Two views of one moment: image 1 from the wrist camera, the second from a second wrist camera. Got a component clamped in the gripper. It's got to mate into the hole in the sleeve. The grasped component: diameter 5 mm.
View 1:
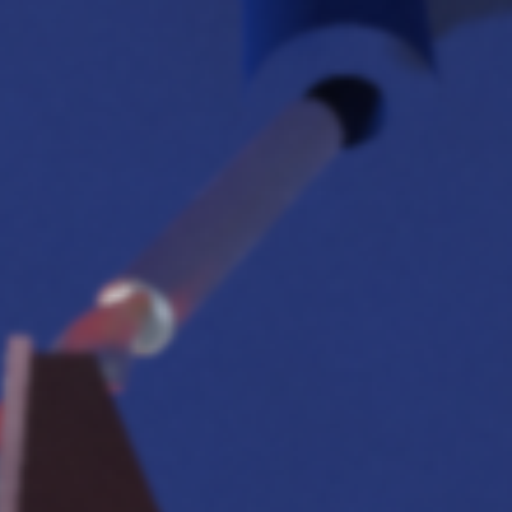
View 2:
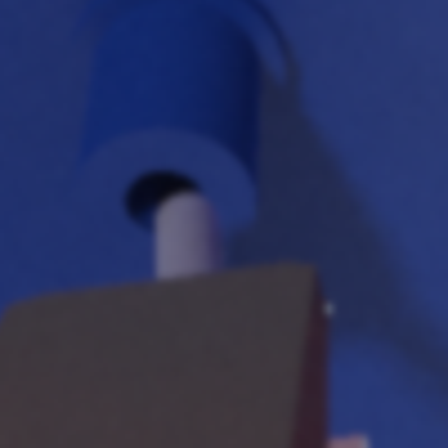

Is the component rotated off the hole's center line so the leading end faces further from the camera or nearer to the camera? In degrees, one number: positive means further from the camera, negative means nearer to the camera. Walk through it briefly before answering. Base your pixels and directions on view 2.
Leading end at [188, 224]
10 mm back along its center line: [189, 256]
If it were straight, that would be at [182, 304]
The difference has a component of 42.0 px nearer to the camera
At about 10.42 px/mm, that's 42.0 / 10.42 = 4.0 mm
Its back end leans asin(4.0 / 10) = 24° that way, so its leading end points further from the camera
Answer: 24
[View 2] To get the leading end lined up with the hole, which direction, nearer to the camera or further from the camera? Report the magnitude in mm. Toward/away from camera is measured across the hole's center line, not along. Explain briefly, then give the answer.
View 2: leading end at [188, 224], hole at [164, 202]
View 1: leading end at [310, 129], hole at [343, 111]
Let g be the gap along the axis, d the offset away from view 2's camera, and s the offset to the right in view 2
s ≈ 2.0 mm
In view 2 it looks 1.5 mm out along the axis: 0.6 g + 0.8 d - 0.01 s = 1.5
In view 1 it looks -2.4 mm across the axis (right is positive): 0.92 d + 0.4 s = -2.4
Solving: g = 7.2 mm, d = -3.5 mm
Answer: 3.5 mm further
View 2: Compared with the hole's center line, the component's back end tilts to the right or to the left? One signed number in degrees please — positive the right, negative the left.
1
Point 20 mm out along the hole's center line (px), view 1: [357, 265]
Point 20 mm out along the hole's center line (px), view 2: [150, 362]
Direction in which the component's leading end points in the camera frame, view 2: [-0.11, -0.06, 0.99]
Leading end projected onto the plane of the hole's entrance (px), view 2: [192, 170]
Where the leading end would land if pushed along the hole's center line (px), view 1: [307, 78]
